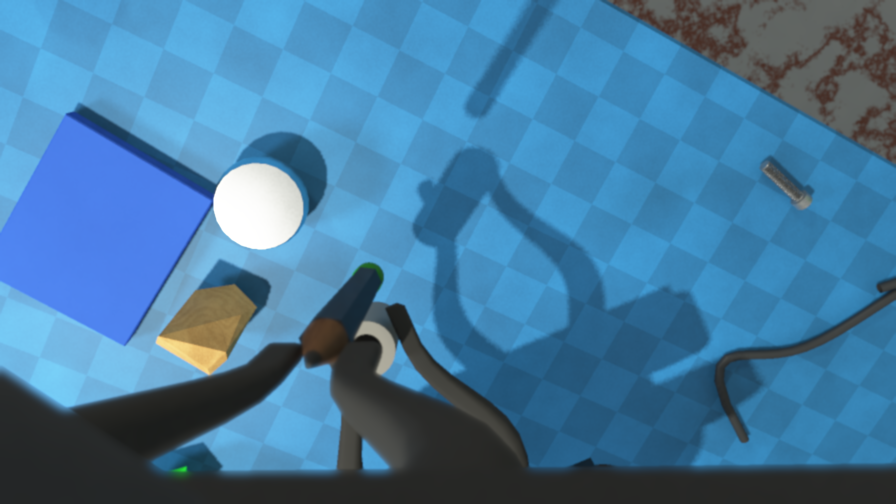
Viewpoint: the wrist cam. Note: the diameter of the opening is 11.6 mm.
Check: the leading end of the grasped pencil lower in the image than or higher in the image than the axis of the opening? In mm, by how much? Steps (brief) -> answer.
Leading end at (369, 276), opening at (366, 350)
Gap along the axis ≈ 2.1 mm
Pushed straight in, it lands at (369, 276)
Its miss has a component of 74.1 px up in the image
Scale that way ≈ 2.81 px/mm
Offset = 74.1 / 2.81 = 26.4 mm
Answer: higher, 26.4 mm
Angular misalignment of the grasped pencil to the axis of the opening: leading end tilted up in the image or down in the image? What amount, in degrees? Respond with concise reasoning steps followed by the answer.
Leading end at (369, 276)
50 mm back along its center line: (356, 296)
If it were straight, that would be at (353, 297)
The difference has a component of 1.3 px up in the image
At about 3.52 px/mm, that's 1.3 / 3.52 = 0.4 mm
Its rear end leans asin(0.4 / 50) = 0° that way
Answer: 0°
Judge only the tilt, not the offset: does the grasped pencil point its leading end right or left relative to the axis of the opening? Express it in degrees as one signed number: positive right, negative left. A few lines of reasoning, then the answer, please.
Leading end at (369, 276)
50 mm back along its center line: (356, 296)
If it were straight, that would be at (353, 297)
The difference has a component of 2.5 px right
At about 3.56 px/mm, that's 2.5 / 3.56 = 0.7 mm
Its rear end leans asin(0.7 / 50) = 1° that way, so its leading end points left
Answer: -1
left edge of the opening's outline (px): (349, 350)
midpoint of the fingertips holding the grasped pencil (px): (325, 350)
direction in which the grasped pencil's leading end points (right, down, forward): [-0.03, -0.07, 1.00]
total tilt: 1°
